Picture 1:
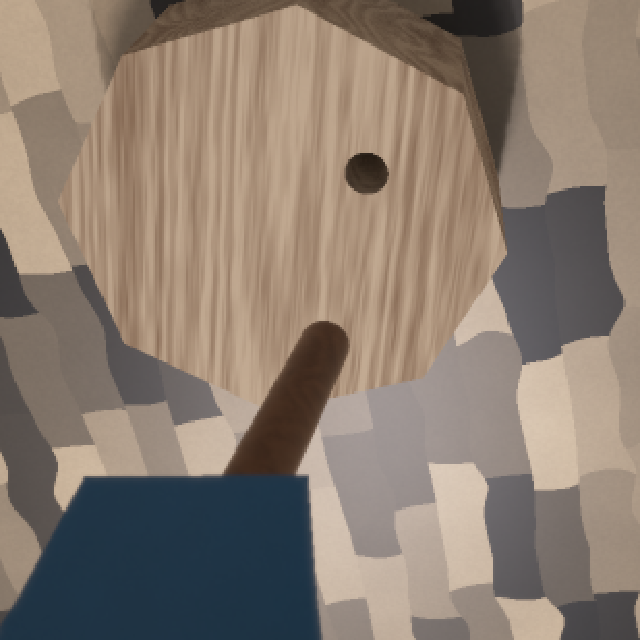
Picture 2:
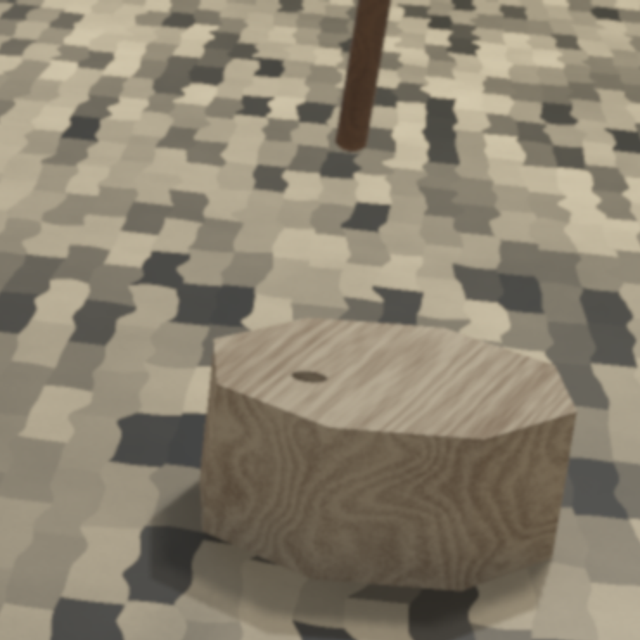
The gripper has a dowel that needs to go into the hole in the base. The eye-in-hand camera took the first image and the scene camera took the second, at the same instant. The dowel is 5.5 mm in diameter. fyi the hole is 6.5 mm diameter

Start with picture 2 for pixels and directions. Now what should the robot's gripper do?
Swing the dowel's rear end 2 deg left and 12 deg to the far side, pivoting on its leading end. Move the dowel 2.3 mm left and 2.3 mm to the near side. Then slide it straight in.
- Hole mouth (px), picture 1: [366, 173]
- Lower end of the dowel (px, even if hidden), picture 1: [326, 341]
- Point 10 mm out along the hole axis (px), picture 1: [361, 202]
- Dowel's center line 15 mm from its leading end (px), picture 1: [297, 398]
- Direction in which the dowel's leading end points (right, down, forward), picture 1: [0.14, -0.25, 0.96]
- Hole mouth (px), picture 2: [309, 376]
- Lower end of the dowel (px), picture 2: [350, 147]
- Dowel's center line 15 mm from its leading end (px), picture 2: [363, 64]
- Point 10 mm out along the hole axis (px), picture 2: [315, 322]
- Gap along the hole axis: 40.9 mm
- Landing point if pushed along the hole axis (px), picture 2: [322, 374]
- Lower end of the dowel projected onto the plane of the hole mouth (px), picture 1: [354, 190]

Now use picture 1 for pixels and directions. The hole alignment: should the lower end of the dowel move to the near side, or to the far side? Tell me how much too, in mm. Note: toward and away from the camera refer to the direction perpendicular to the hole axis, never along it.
2.9 mm to the near side
